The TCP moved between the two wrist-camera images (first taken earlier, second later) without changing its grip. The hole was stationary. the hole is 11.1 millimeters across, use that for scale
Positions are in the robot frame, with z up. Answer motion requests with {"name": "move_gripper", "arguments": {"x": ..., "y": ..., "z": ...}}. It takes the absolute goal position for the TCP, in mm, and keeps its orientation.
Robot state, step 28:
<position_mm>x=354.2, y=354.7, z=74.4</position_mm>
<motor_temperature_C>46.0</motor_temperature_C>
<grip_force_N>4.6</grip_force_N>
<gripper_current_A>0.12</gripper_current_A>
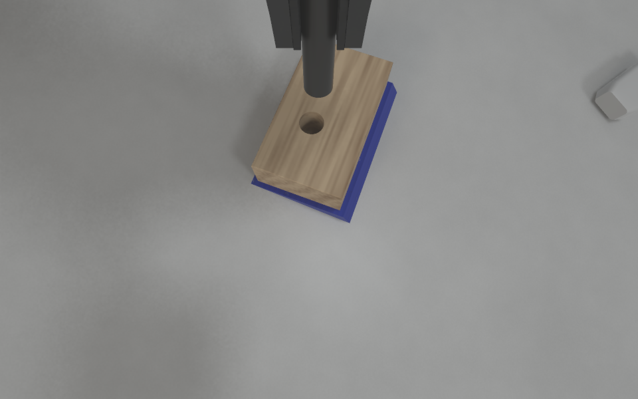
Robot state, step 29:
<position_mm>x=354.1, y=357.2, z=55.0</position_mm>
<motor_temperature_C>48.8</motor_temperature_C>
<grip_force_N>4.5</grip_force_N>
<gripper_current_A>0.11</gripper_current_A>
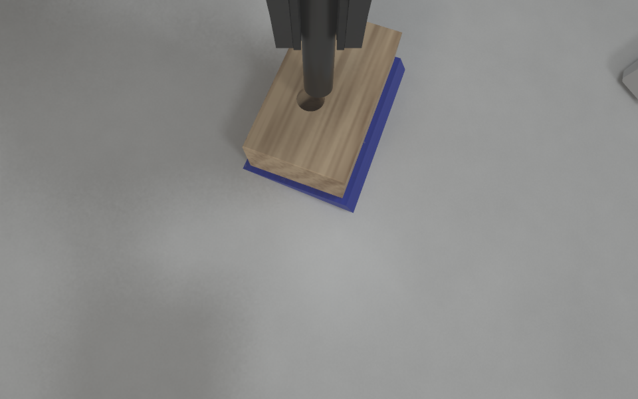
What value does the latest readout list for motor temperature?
48.8 C
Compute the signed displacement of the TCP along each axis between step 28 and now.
x=-0.1, y=2.5, z=-19.4
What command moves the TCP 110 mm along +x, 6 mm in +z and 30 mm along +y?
{"name": "move_gripper", "arguments": {"x": 464.1, "y": 387.2, "z": 61.0}}
